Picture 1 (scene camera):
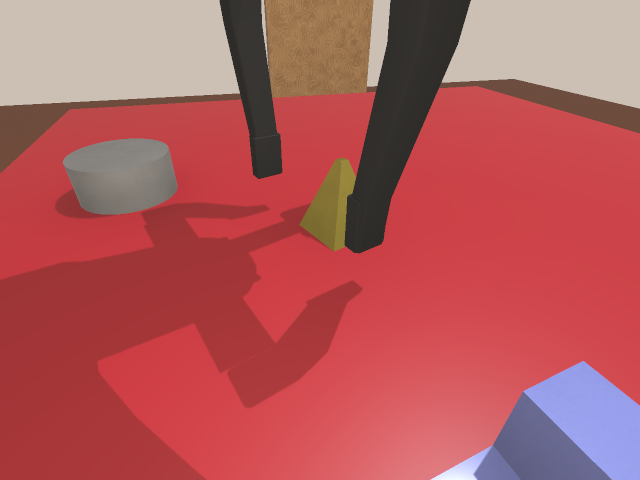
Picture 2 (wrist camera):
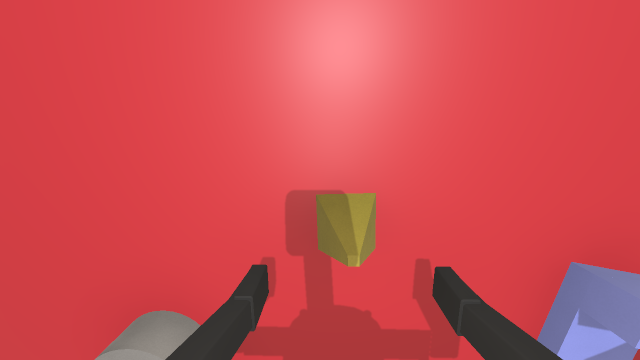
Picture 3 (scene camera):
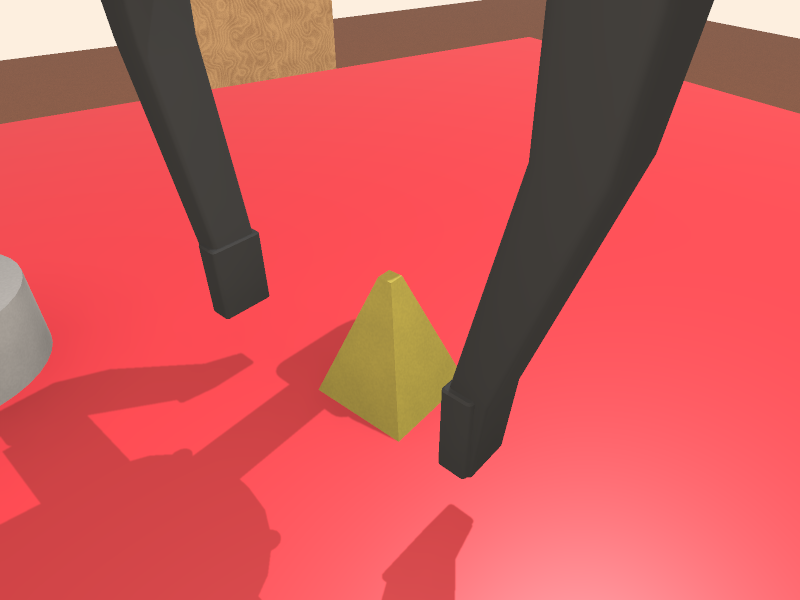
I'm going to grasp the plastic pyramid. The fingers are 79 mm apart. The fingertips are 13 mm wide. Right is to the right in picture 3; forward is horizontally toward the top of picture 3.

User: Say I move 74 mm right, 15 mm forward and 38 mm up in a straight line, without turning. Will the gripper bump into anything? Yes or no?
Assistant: No
